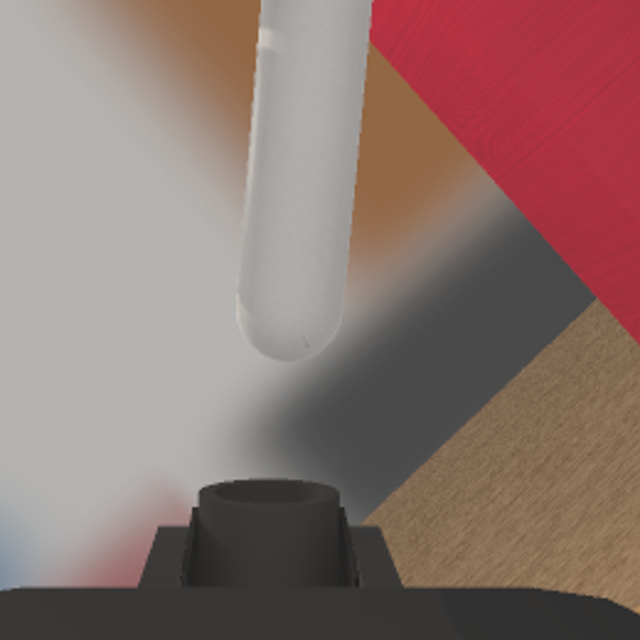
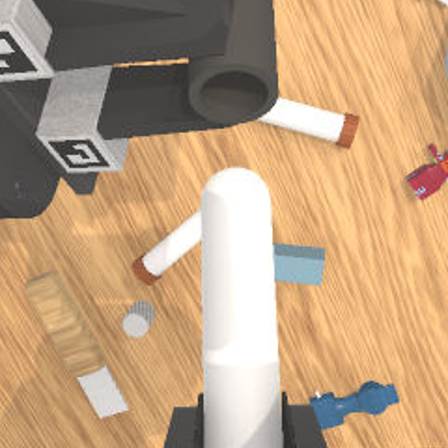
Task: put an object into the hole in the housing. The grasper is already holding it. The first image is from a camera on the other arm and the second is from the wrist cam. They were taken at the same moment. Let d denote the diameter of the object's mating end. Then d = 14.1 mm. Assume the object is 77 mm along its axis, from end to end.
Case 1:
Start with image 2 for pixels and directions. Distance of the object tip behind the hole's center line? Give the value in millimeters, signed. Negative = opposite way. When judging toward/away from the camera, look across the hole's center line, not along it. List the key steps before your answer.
Image 2: tip at (234, 172), hole at (233, 95)
Image 1: tip at (284, 360), hole at (268, 491)
Let g be the gap along the axis, d the offset away from image 2's camera, and s the offset to the right in image 2
s ≈ -0.2 mm
In image 2 it looks 15.0 mm out along the axis: 0.76 g + 0.65 d = 15.0
In image 1 it looks 2.1 mm across the axis (right is positive): 0.97 d + 0.24 s = 2.1
Solving: g = 17.8 mm, d = 2.2 mm
=> +2.2
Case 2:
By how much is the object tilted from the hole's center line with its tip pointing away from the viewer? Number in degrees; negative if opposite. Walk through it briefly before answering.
If it were straight, the object would be seen about 56° from end-on
It's seen about 61° from end-on
Its rear end leans 61 - 56 = 5° away from the viewer, so its tip points toward the viewer
=> -5
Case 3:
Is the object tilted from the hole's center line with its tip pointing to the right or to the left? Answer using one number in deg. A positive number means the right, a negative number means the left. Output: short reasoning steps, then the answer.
Tip at (234, 172)
50 mm back along its center line: (242, 416)
If it were straight, that would be at (240, 410)
The difference has a component of 1.4 px to the right
At about 5.59 px/mm, that's 1.4 / 5.59 = 0.3 mm
Its rear end leans asin(0.3 / 50) = 0° that way
=> 0
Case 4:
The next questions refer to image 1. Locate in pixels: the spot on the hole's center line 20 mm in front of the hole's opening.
(268, 343)
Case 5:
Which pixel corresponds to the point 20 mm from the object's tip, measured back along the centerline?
(298, 208)
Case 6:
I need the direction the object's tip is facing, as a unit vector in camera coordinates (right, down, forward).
[-0.09, 0.99, 0.10]
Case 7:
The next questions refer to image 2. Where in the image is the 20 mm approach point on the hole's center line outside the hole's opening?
(235, 175)
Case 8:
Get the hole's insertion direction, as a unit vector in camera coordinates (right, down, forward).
[-0.01, -0.92, 0.40]
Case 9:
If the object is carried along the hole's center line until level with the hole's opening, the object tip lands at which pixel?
(232, 102)
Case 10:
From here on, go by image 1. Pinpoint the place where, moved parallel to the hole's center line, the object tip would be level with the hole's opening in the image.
(284, 493)
